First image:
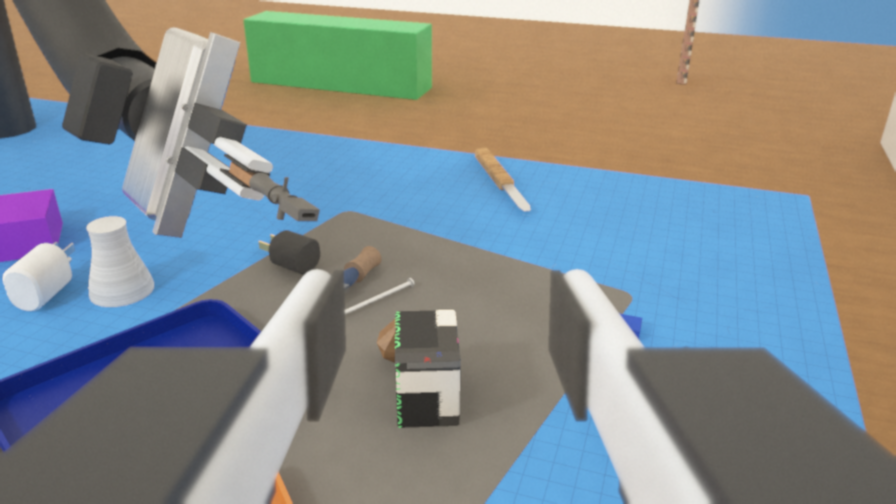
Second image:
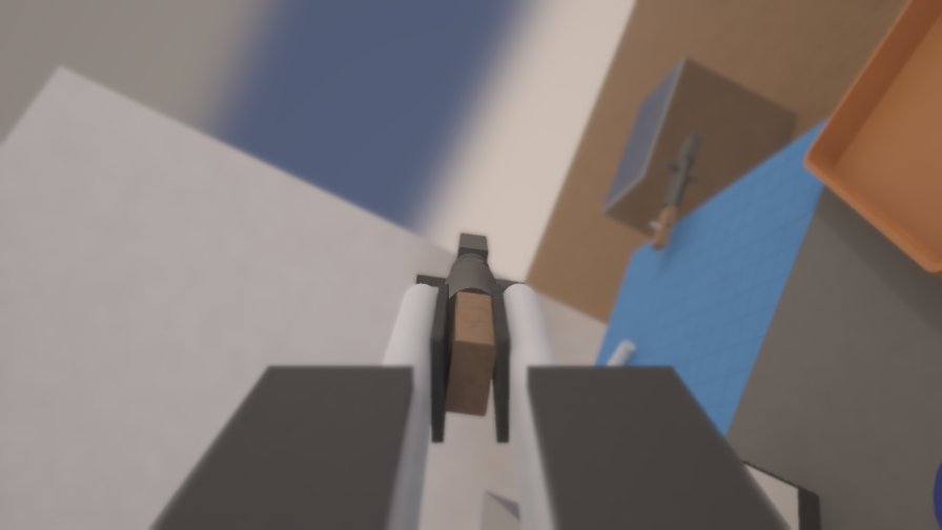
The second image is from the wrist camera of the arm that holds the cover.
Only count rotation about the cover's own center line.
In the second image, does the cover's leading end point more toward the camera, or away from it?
Away
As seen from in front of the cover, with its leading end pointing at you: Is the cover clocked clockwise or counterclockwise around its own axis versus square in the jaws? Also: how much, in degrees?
Counterclockwise, 8°
